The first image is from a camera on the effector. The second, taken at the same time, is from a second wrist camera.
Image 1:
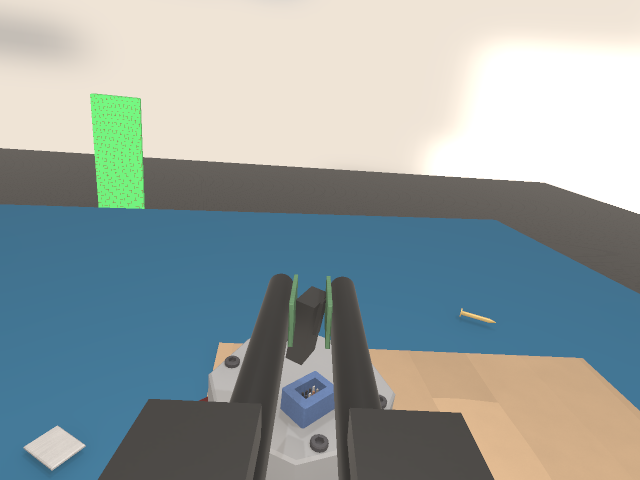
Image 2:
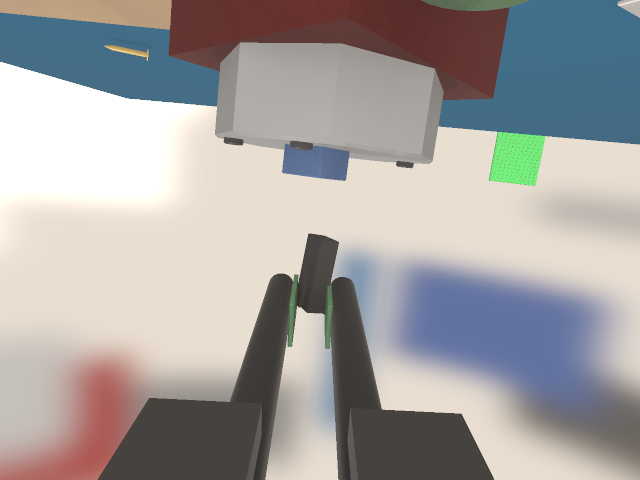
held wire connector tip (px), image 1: (300, 354)
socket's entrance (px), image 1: (310, 387)
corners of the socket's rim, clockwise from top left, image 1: (294, 388), (315, 377), (326, 386), (305, 399)
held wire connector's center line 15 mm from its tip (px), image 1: (307, 319)
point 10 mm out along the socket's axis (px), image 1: (313, 366)
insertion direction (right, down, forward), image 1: [-0.11, 0.93, 0.35]
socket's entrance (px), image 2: (313, 177)
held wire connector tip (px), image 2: (323, 237)
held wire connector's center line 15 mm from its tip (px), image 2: (314, 280)
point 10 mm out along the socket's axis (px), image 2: (310, 206)
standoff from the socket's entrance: 19.4 mm
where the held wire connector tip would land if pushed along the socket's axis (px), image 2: (330, 179)
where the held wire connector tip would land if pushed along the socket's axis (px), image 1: (295, 396)
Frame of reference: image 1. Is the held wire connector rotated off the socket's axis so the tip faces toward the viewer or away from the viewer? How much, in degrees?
away, 2°
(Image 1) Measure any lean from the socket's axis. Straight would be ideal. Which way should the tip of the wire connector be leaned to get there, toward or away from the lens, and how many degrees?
Toward the lens, 2°
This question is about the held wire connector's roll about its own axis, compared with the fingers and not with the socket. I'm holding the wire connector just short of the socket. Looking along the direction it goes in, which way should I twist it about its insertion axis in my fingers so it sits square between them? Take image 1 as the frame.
Counterclockwise
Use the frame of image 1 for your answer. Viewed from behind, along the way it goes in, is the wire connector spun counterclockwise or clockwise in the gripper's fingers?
clockwise
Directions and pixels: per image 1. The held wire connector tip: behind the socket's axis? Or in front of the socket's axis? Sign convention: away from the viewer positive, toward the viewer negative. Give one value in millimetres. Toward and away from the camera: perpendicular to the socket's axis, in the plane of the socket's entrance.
-5.9
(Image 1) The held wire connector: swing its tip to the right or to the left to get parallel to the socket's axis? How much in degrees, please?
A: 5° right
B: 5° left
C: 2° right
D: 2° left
A
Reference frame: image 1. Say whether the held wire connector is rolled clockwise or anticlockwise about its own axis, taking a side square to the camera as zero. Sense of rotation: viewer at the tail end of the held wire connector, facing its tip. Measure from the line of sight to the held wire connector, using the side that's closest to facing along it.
clockwise
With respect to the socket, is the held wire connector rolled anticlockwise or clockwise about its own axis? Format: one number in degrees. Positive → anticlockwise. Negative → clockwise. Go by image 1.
21
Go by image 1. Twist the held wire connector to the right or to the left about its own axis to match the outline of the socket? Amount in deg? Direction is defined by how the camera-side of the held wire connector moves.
left, 21°
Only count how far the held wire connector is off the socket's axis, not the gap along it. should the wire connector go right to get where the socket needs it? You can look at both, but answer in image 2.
no
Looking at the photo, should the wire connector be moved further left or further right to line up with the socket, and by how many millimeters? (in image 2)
Further left, 5.7 mm
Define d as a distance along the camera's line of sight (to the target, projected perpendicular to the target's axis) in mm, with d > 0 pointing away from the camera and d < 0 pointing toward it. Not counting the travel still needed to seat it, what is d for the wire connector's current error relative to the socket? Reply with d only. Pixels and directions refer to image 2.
-5.6
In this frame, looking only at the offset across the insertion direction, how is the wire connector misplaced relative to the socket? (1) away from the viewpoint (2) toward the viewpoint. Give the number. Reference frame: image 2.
2
